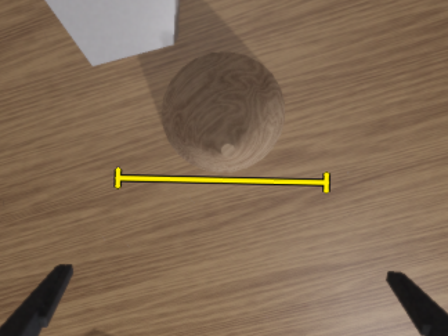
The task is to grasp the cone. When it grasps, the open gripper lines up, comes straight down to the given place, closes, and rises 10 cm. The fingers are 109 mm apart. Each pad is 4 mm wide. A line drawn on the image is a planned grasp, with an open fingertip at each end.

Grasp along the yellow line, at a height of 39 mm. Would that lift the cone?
No.
